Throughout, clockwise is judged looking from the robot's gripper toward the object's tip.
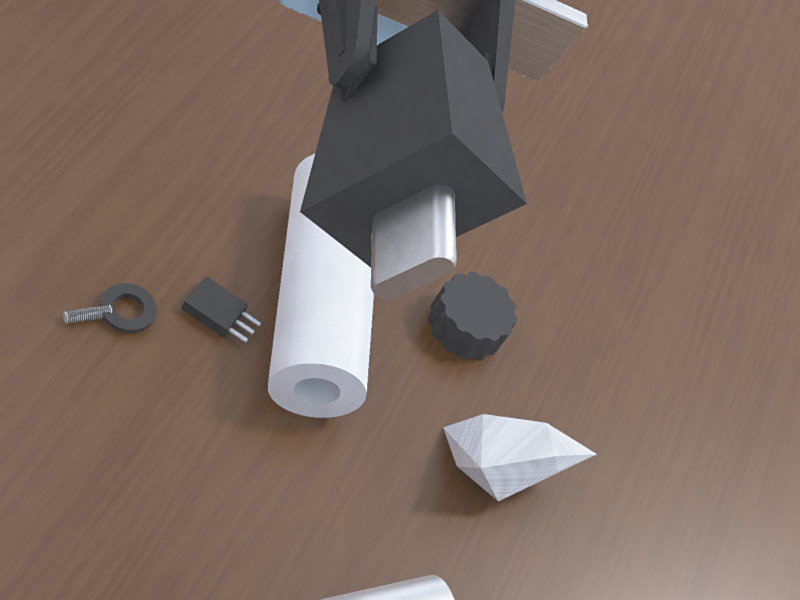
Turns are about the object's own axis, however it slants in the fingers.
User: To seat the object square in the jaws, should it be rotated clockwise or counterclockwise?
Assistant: clockwise
